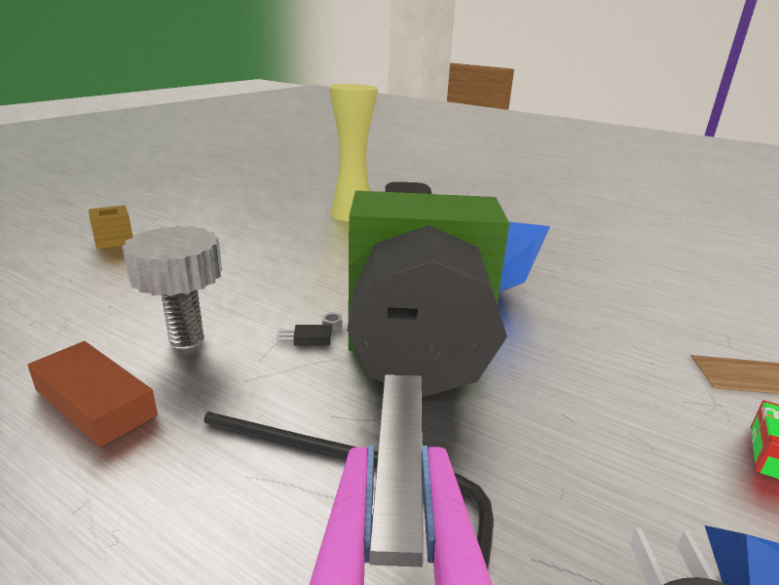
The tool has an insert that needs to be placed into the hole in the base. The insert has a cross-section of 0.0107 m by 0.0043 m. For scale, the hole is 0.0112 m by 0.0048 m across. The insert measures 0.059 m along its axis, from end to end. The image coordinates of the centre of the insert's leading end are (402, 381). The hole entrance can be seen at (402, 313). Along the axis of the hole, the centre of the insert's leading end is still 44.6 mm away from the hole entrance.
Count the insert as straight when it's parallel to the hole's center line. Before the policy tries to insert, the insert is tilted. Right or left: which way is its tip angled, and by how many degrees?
Right, 1.6 degrees
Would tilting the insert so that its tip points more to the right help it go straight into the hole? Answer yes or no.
no
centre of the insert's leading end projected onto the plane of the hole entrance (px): (402, 307)
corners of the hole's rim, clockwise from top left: (387, 307), (417, 308), (416, 319), (387, 318)
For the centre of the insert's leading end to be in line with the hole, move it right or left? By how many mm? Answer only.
0.0 mm
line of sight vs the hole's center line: 29.9°
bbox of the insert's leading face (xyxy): [384, 374, 421, 387]
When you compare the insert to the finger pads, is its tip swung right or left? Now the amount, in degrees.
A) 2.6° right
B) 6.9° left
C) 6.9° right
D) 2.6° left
A
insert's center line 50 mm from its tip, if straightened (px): (404, 523)
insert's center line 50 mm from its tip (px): (397, 522)
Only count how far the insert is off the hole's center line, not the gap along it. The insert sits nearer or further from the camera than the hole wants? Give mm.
Nearer, 2.5 mm.
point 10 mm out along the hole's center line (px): (402, 327)
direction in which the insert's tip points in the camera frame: [0.05, -0.46, 0.89]
